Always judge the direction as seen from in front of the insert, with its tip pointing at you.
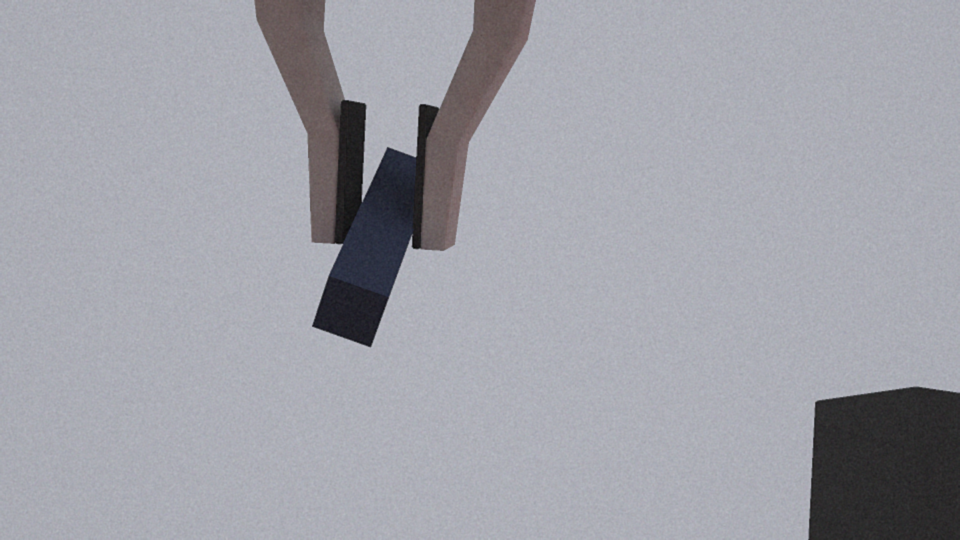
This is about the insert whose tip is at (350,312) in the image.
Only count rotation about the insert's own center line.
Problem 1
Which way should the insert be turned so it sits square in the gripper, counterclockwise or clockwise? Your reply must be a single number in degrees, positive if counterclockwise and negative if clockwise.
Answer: 18
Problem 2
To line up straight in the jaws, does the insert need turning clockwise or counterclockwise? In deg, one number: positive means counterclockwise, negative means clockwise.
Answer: 18
